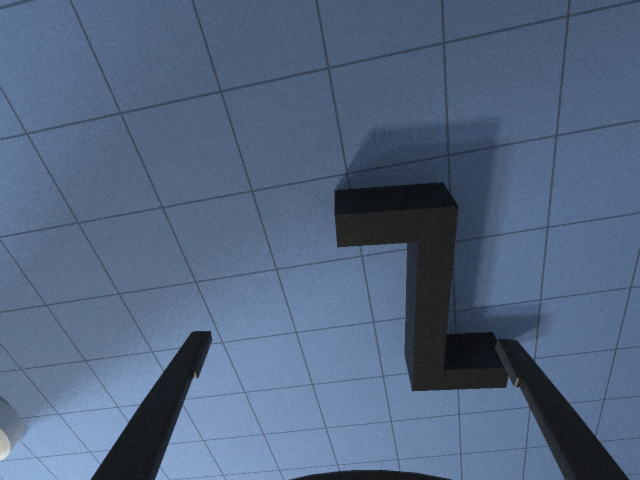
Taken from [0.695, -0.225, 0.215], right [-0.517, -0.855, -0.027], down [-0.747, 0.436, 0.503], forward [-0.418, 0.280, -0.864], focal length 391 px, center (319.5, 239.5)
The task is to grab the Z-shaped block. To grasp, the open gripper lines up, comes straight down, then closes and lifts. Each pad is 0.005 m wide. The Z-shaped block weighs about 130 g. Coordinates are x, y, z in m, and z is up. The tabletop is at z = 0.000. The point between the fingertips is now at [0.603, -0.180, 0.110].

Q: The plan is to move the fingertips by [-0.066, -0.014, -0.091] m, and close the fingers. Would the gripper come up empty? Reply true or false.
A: false
